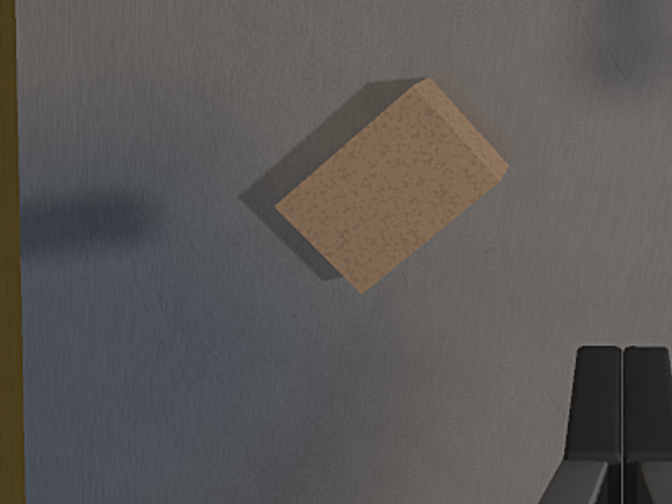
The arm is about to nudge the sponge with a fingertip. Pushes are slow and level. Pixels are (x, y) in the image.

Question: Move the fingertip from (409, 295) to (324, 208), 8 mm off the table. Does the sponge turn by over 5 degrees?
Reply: Yes.
